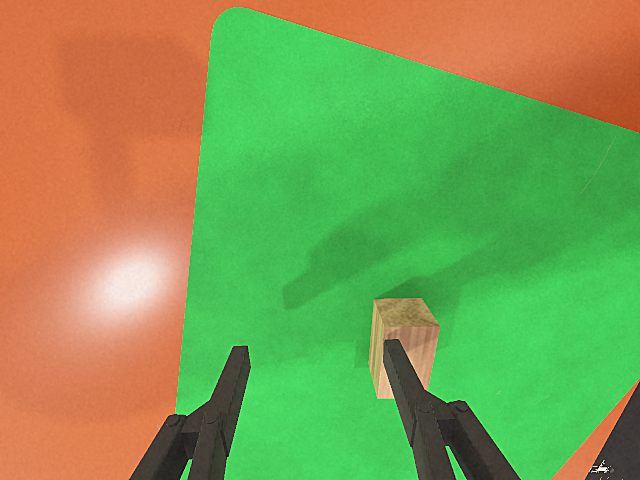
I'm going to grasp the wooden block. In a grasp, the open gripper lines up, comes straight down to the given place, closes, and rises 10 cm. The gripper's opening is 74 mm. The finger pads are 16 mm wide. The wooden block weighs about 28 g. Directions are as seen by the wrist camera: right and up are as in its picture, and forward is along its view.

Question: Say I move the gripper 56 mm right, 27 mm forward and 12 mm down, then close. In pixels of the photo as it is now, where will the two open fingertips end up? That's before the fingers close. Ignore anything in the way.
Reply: (346, 357) and (459, 352)

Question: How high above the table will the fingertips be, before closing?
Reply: 12 mm

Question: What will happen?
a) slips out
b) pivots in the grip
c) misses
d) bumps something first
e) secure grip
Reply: e
